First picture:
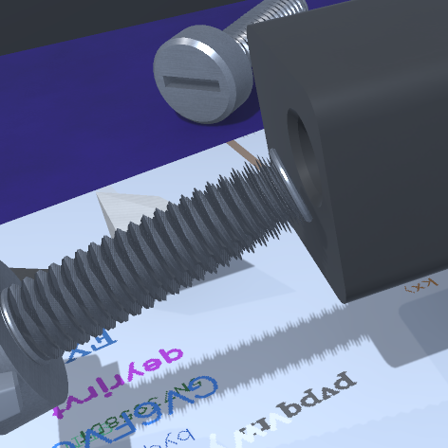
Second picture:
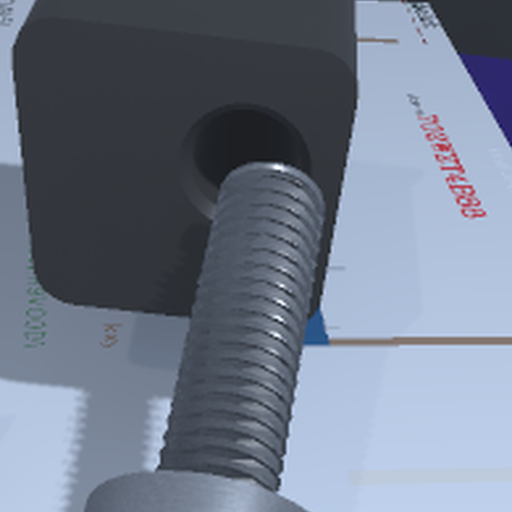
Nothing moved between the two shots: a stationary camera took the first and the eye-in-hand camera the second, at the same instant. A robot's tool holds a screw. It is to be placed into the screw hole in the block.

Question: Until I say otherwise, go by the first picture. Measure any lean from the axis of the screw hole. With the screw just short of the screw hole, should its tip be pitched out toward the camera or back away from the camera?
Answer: Back away from the camera

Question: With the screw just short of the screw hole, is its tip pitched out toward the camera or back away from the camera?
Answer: Out toward the camera

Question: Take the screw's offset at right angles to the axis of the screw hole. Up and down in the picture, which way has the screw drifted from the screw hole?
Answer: Down

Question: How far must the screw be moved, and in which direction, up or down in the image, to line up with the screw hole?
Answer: 5 mm up

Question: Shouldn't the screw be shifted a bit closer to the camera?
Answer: No

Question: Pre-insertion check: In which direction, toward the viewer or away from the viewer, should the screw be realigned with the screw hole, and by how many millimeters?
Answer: Away from the viewer, 4 mm

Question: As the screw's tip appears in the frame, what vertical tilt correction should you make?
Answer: Tip tilted down

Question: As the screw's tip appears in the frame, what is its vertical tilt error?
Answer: Tip tilted up
